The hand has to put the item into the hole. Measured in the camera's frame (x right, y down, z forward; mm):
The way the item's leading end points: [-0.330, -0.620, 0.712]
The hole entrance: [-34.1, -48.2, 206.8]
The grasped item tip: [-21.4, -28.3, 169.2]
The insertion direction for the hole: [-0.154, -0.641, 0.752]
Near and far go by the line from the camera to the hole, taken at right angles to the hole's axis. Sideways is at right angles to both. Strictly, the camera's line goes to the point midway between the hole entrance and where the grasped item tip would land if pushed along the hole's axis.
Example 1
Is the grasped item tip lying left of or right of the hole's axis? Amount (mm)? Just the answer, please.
right, 6.0 mm
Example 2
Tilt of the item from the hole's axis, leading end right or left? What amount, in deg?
left, 10°
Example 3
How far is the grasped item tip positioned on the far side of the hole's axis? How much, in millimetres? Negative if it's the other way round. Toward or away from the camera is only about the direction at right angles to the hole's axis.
-9.3
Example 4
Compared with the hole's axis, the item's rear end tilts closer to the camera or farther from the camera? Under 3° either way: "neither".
neither
